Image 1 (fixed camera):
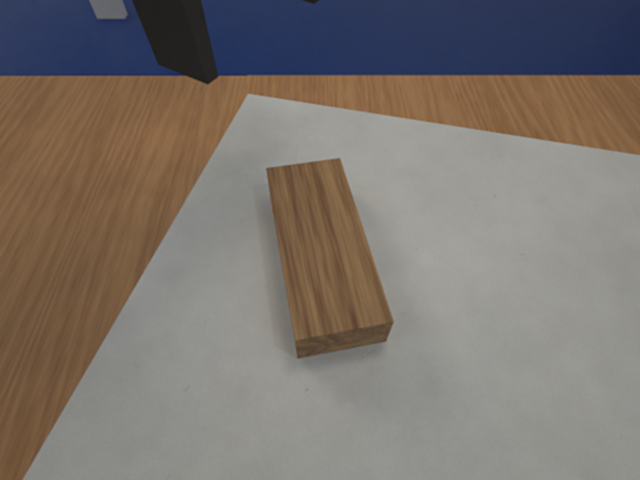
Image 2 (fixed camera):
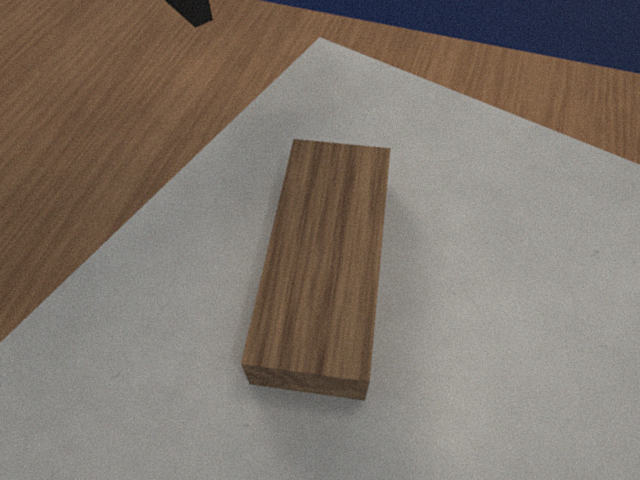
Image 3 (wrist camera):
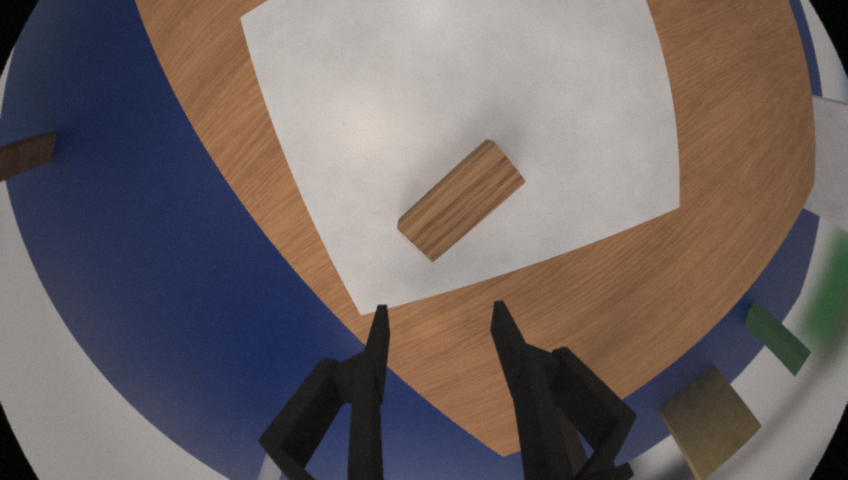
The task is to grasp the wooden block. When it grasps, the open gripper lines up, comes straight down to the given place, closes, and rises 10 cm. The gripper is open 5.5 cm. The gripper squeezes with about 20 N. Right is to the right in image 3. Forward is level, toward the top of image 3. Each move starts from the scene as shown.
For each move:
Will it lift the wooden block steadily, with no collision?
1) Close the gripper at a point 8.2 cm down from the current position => No
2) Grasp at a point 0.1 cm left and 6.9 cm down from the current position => No
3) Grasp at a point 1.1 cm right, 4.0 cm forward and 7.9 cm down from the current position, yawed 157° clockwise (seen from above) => No
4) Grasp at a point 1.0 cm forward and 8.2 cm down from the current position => No
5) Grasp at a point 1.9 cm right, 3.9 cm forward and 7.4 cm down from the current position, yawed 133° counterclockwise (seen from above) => Yes
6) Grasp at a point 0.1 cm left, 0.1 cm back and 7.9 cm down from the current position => No
